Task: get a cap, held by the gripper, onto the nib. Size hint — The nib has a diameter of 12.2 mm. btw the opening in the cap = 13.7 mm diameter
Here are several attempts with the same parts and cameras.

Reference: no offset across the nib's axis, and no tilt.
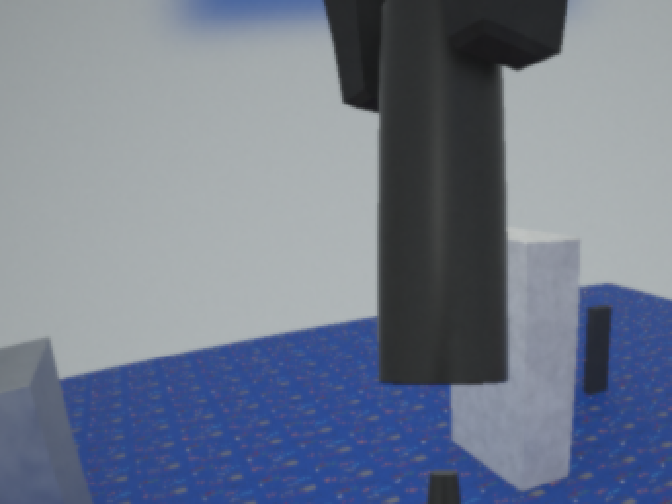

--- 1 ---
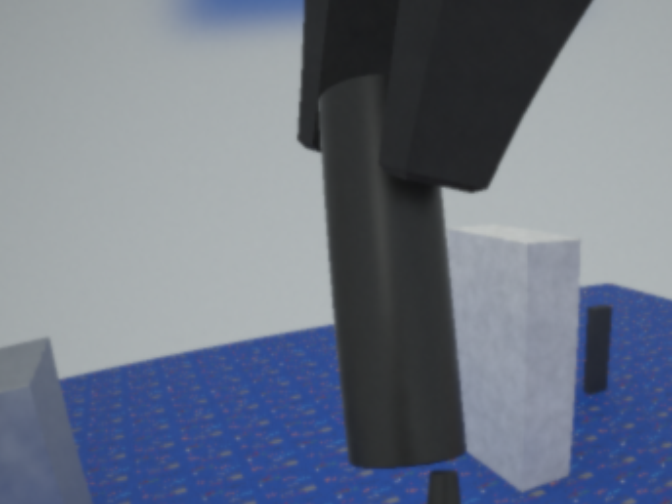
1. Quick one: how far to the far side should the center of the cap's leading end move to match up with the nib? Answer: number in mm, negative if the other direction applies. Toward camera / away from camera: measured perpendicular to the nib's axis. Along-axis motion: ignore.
-6.1
